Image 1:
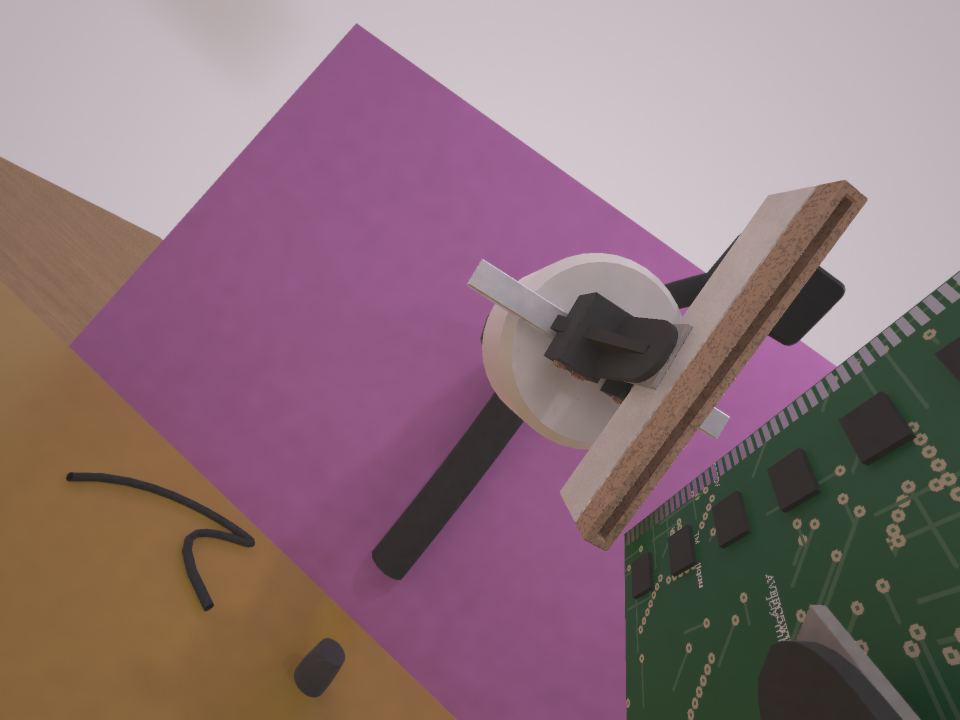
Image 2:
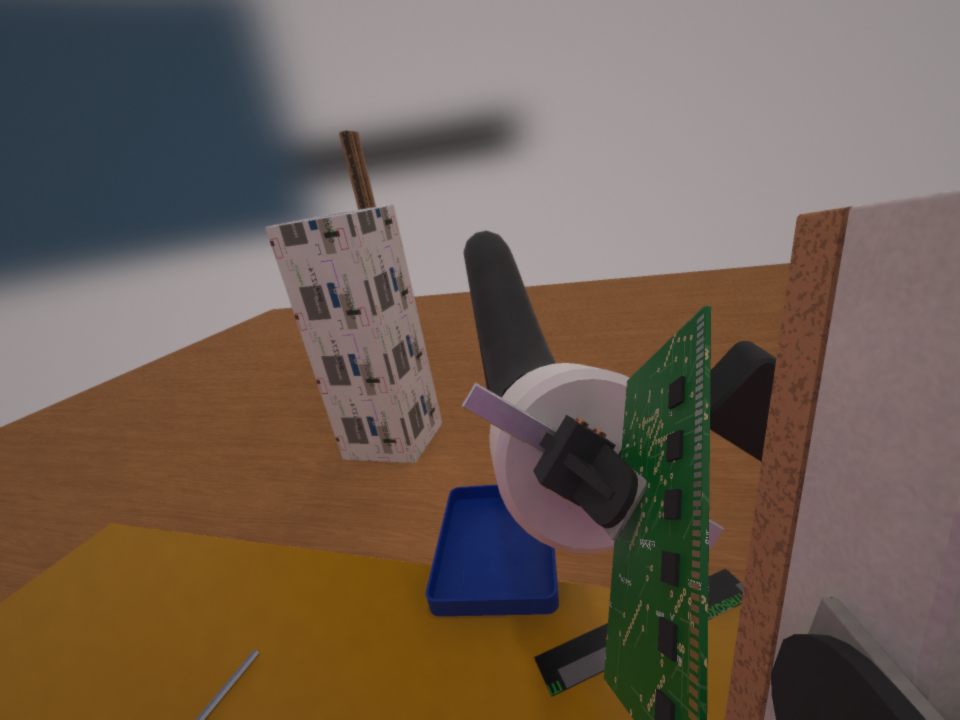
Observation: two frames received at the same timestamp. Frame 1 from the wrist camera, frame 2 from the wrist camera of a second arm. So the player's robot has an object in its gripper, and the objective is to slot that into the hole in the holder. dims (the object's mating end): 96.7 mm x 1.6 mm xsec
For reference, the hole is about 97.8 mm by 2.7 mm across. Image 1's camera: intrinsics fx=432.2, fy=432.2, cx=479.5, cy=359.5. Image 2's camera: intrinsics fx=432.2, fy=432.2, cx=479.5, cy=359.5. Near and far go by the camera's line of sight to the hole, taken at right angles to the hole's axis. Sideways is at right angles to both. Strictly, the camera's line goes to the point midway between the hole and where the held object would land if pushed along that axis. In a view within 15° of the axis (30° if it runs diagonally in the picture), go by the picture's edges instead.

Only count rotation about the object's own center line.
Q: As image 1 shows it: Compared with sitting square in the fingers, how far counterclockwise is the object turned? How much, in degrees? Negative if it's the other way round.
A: -17.4
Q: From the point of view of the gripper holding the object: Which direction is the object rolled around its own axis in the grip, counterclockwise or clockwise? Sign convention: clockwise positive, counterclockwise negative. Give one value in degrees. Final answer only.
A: 17.4
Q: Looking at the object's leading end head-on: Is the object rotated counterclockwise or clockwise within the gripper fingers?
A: Counterclockwise
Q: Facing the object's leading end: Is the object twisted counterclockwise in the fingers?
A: Yes
